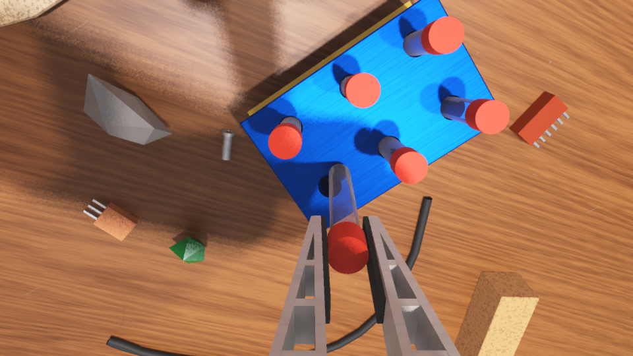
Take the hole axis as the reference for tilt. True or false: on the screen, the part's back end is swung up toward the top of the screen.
False
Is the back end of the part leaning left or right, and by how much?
Left, 2°
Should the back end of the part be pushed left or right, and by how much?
Right, 2°
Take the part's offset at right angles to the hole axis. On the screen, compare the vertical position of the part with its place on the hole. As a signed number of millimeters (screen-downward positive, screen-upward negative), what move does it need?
+7 mm
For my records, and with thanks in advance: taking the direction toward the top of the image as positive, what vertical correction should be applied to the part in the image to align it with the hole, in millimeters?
-7 mm
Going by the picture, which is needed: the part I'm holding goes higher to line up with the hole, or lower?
lower
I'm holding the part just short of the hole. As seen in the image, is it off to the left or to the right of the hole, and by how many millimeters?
To the right, 4 mm
